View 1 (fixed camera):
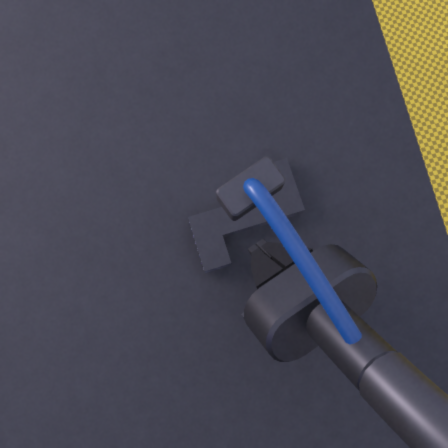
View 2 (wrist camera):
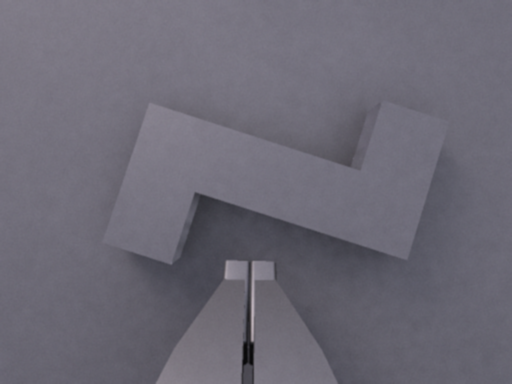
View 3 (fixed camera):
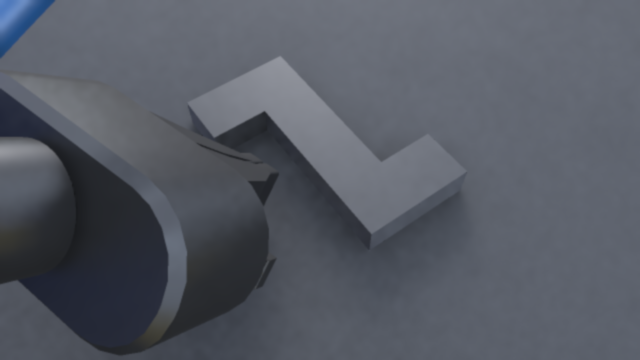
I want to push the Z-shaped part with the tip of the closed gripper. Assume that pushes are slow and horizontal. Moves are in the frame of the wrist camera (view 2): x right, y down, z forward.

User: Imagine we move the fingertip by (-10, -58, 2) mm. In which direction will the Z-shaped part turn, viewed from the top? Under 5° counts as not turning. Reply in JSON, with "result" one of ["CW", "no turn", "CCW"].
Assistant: {"result": "CW"}
